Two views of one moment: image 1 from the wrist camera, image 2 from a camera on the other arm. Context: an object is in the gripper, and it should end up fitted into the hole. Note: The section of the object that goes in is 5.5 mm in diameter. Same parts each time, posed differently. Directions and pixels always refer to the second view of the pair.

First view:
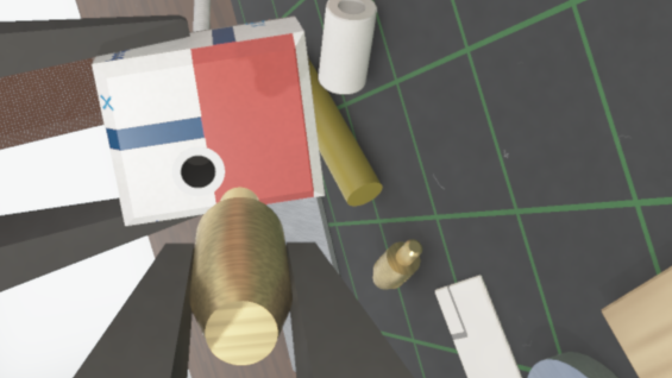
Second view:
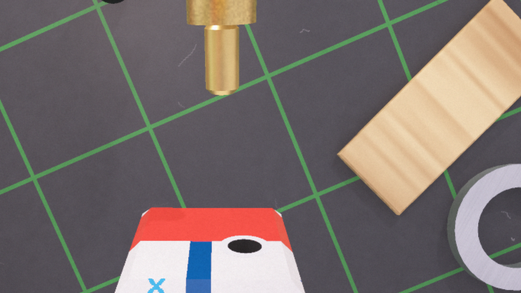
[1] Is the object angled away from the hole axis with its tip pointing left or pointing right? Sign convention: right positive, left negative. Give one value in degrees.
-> +1

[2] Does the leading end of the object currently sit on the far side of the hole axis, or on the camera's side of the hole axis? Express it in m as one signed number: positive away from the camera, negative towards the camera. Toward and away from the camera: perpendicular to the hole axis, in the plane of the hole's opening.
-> +0.0063

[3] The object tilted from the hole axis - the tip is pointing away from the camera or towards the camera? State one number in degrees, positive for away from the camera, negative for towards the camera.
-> +2
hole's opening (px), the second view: [244, 246]
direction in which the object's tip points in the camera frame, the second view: [0.02, 0.91, 0.41]
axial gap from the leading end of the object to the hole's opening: 0.0252 m

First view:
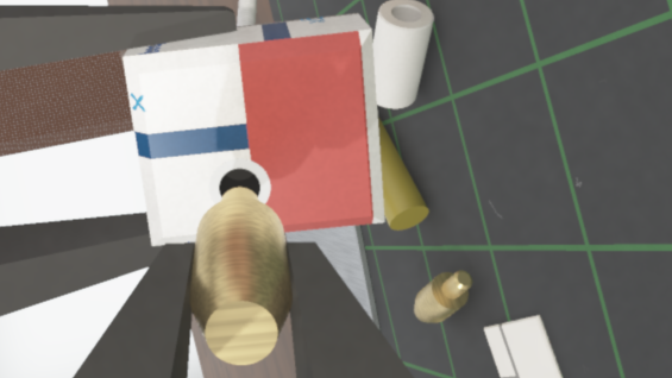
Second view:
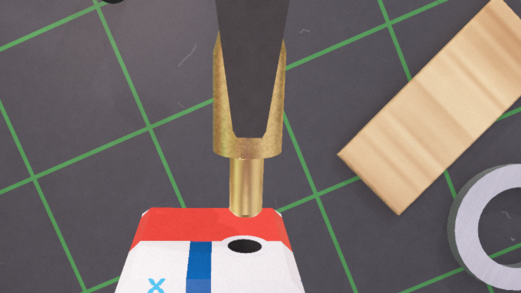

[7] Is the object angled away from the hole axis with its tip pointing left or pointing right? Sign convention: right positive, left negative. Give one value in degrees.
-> 0

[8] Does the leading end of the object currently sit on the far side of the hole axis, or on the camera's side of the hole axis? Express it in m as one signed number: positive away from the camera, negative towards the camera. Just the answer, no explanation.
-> 0.0000

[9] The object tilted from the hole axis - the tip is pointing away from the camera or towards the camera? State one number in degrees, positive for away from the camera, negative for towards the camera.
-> 0
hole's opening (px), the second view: [244, 246]
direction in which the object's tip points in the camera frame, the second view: [0.00, 0.93, 0.37]
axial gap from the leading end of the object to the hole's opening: 0.0061 m

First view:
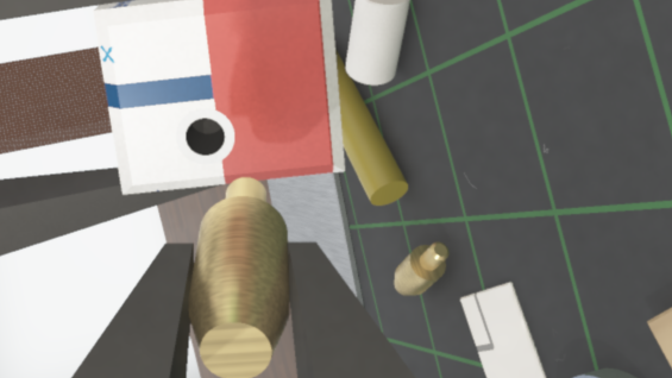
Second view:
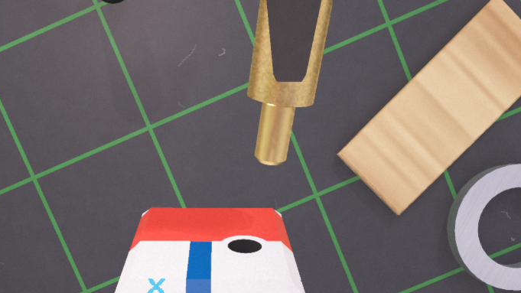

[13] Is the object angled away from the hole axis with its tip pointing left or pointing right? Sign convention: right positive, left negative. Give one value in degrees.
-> -7

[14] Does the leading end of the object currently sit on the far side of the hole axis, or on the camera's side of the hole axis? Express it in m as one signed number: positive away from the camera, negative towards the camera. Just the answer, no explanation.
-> +0.0059

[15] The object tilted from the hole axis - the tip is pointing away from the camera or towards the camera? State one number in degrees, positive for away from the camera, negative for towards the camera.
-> +3
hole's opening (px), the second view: [244, 246]
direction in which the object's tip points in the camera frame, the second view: [-0.11, 0.90, 0.43]
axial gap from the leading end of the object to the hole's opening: 0.0136 m

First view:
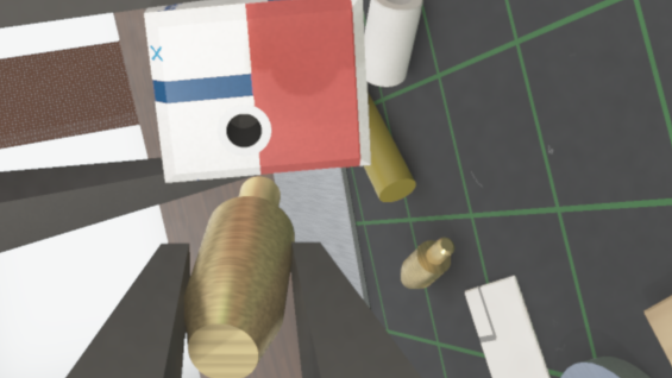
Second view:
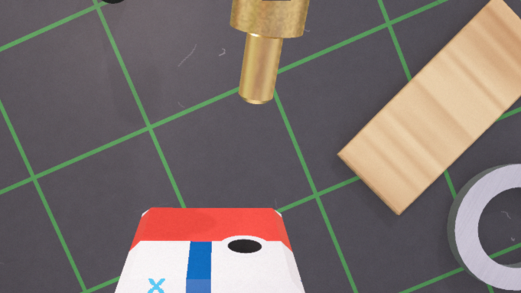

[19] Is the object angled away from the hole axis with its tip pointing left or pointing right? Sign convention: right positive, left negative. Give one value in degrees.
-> -7

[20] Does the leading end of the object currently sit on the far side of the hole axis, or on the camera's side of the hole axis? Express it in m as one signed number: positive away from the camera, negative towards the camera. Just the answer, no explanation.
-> +0.0021

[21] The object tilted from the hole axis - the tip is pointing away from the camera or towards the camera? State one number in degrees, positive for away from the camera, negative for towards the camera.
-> +8
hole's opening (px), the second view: [244, 246]
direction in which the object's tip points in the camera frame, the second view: [-0.11, 0.85, 0.51]
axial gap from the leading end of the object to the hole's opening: 0.0247 m

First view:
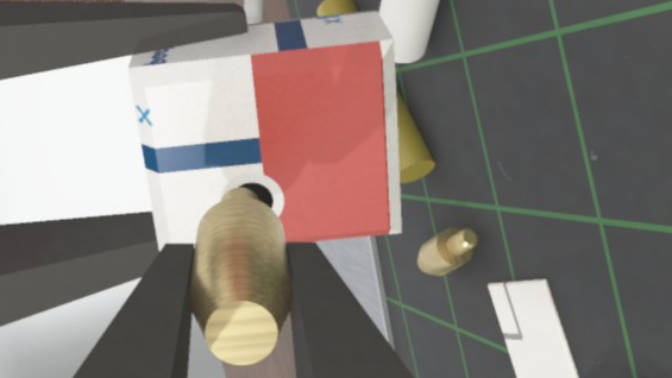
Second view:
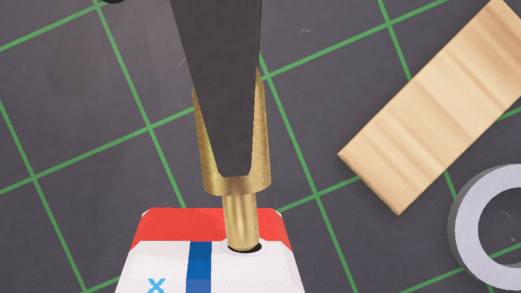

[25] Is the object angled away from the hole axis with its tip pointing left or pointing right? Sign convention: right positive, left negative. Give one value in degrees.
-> +7

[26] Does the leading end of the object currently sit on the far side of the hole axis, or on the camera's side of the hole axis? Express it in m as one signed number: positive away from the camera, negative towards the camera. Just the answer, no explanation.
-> -0.0016

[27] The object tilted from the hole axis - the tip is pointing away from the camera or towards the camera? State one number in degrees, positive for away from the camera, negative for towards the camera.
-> 0
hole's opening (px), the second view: [244, 246]
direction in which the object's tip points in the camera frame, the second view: [0.12, 0.92, 0.36]
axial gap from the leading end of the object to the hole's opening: 0.0008 m
